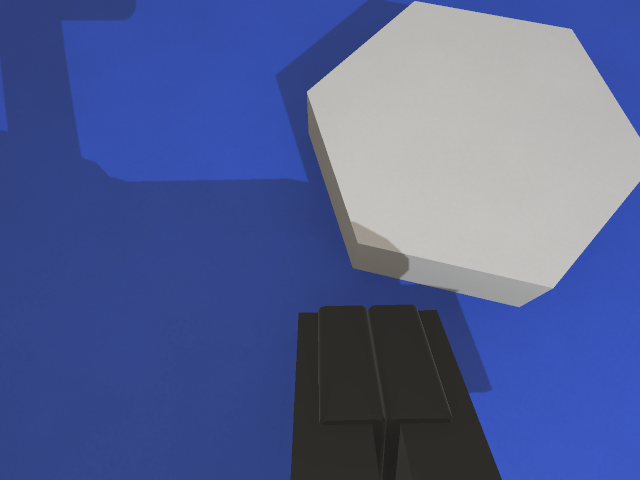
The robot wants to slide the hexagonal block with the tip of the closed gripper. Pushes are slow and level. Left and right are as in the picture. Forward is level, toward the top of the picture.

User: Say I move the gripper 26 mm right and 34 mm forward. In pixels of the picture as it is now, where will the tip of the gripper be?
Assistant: (468, 200)

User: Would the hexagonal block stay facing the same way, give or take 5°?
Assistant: No
